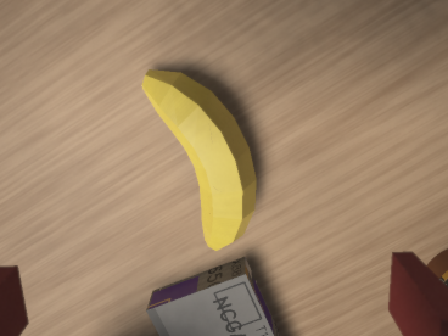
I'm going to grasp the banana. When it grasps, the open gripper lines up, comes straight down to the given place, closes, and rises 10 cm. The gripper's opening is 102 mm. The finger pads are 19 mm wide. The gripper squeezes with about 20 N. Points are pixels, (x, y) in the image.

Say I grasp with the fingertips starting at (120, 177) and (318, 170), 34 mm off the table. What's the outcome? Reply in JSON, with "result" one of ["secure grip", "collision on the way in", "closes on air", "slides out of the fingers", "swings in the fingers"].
{"result": "closes on air"}
